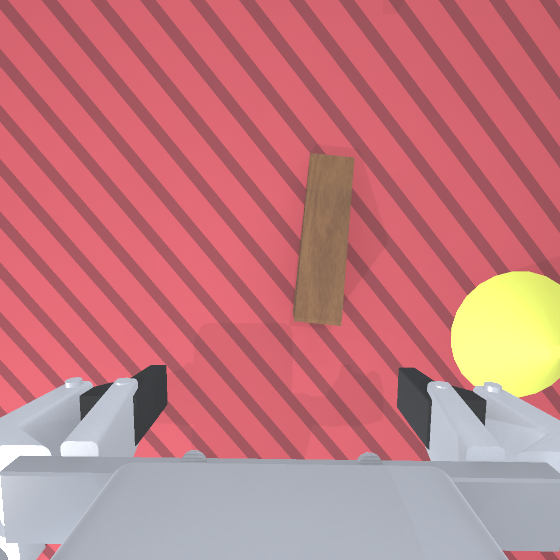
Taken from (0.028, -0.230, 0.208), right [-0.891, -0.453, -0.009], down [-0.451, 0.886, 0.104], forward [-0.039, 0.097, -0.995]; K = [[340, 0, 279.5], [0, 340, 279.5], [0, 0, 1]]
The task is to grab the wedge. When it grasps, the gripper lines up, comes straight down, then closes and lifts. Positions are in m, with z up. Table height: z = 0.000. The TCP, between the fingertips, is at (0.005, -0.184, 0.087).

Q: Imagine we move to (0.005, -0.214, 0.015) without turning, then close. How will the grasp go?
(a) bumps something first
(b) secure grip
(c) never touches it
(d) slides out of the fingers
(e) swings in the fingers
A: b

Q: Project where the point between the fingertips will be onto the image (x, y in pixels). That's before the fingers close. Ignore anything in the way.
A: (307, 288)

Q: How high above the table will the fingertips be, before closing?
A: 0.015 m

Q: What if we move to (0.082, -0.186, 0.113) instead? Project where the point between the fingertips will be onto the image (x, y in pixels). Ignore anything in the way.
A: (44, 297)

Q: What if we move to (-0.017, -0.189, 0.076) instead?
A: (337, 387)

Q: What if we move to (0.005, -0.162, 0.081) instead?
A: (257, 426)
